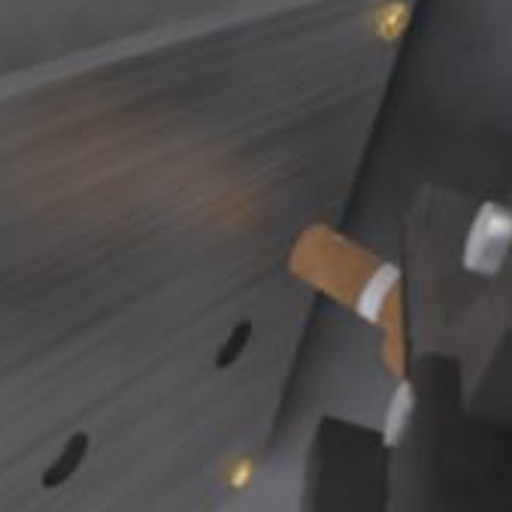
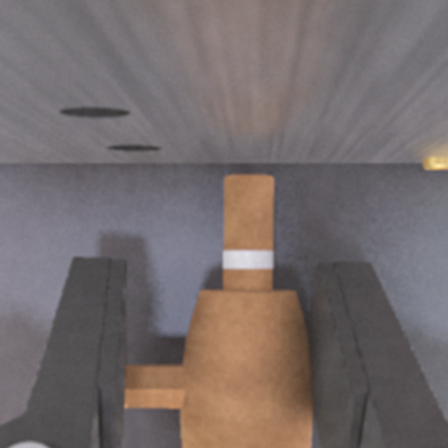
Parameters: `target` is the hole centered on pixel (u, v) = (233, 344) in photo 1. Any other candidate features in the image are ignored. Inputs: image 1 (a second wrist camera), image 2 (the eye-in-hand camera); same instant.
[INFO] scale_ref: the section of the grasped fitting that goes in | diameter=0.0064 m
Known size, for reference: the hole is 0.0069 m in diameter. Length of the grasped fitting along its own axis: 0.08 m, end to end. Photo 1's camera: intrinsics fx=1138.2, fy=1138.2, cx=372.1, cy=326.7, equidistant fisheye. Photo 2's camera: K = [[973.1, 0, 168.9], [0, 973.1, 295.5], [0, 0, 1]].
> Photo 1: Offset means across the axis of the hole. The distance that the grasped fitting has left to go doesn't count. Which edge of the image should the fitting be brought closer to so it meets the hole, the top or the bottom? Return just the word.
bottom
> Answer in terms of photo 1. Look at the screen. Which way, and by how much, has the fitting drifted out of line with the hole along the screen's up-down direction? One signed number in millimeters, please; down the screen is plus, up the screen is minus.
-14.2 mm
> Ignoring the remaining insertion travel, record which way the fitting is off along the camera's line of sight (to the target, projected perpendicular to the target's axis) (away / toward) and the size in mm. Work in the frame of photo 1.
Toward, 5.3 mm
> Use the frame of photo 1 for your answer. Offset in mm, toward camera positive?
5.3 mm
